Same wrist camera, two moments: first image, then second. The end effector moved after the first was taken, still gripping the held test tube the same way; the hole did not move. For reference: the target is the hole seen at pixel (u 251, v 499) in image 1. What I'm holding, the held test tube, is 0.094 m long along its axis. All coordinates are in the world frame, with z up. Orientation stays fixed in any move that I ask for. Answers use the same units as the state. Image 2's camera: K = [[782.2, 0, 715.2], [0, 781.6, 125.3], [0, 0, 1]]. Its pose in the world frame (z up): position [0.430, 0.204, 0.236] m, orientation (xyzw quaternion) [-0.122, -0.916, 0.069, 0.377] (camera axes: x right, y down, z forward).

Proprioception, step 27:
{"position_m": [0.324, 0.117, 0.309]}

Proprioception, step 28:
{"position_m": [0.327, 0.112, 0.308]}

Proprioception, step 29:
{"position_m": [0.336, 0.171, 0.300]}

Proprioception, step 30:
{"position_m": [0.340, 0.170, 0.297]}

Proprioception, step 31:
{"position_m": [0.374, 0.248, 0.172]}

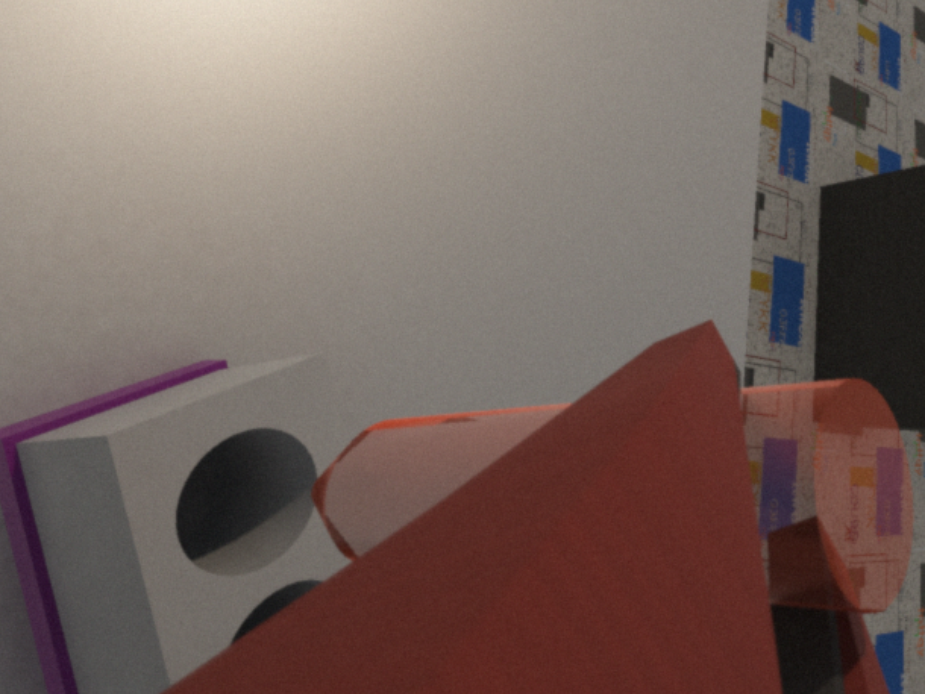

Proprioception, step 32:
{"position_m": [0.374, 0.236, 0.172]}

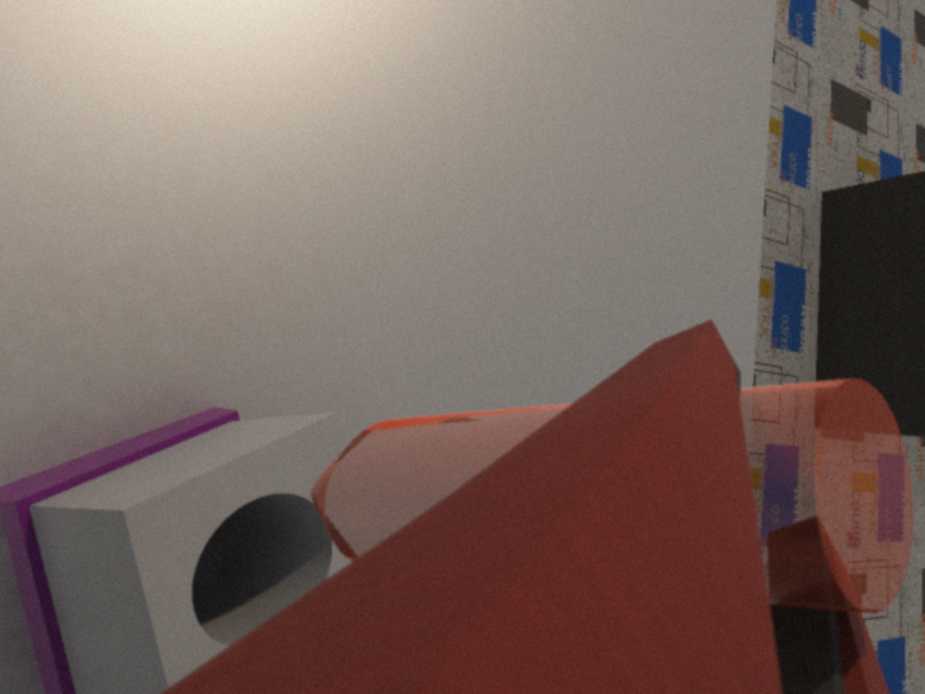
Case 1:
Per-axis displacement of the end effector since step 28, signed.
[0.047, 0.124, -0.136]
